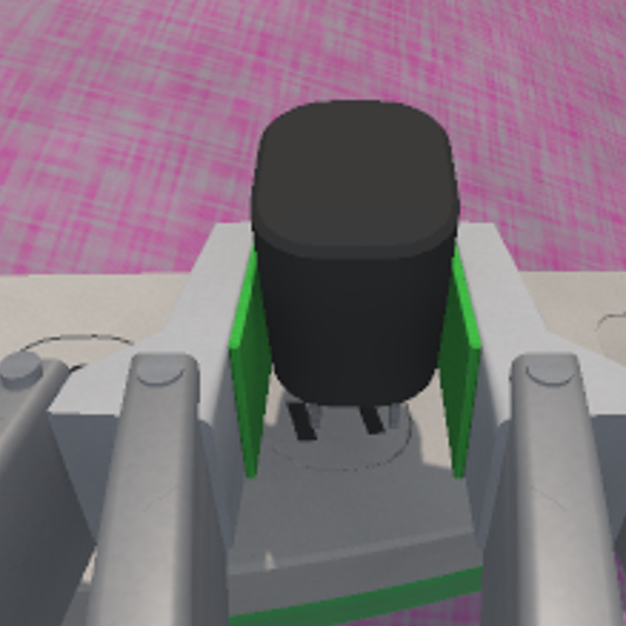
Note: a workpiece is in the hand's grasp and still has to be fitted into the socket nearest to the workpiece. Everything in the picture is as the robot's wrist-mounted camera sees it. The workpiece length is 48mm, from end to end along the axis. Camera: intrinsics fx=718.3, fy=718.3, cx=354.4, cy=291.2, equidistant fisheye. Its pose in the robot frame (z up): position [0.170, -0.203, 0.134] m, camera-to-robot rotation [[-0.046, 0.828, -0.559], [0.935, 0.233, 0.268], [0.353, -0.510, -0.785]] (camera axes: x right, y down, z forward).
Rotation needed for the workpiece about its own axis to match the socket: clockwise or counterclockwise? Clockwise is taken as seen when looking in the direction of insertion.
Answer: counterclockwise
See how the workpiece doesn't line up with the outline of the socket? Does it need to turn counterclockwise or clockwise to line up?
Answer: counterclockwise
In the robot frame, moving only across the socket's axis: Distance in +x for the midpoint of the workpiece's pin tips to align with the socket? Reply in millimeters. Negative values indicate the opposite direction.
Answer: -1.7
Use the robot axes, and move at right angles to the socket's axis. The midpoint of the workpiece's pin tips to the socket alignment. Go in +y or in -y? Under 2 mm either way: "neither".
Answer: -y
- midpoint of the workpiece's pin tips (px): [354, 387]
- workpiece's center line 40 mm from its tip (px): [354, 214]
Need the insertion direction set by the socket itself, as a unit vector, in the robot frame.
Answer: [0.23, 0.07, -0.97]
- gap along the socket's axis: 5.0 mm
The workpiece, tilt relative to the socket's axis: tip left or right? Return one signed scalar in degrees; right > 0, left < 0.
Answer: 14
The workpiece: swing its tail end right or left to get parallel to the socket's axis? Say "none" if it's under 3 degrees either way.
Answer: right
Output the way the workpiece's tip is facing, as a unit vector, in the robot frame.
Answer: [0.12, 0.36, -0.93]
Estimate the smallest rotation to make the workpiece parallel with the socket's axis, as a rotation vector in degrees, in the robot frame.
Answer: [-16, -6, -4]
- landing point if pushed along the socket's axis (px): [346, 405]
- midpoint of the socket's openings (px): [328, 394]
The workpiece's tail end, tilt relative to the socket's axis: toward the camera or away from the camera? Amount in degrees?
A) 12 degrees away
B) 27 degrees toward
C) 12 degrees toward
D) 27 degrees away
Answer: C
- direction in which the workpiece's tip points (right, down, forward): [0.00, 0.65, 0.76]
